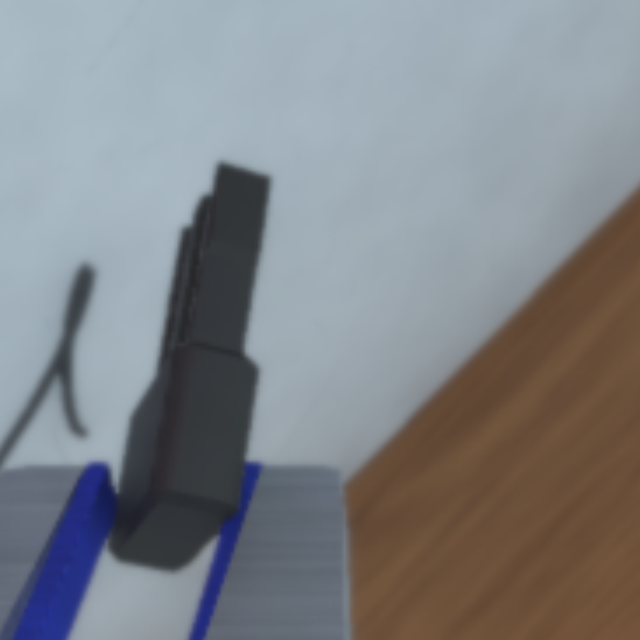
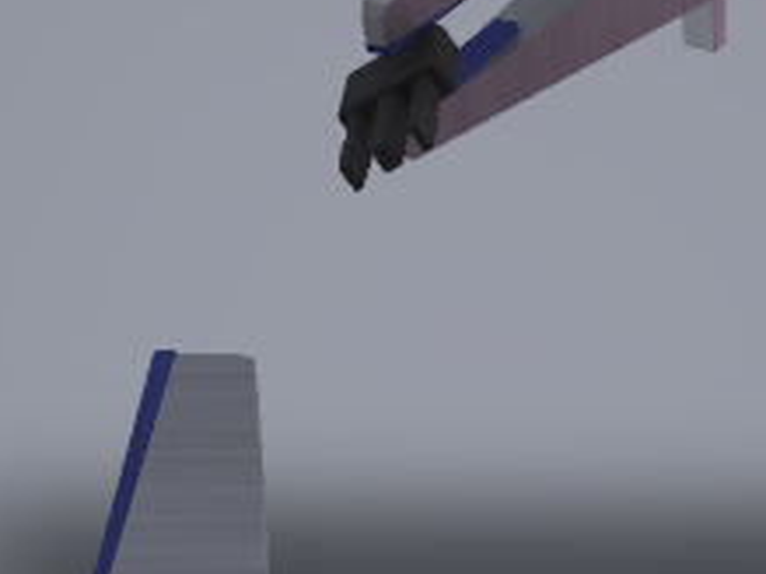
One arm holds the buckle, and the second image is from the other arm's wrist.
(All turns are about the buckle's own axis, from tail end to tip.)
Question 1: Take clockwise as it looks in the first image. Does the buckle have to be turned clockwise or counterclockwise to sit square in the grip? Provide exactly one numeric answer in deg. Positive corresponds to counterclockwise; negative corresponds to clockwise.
+27
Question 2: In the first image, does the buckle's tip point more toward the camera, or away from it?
Away
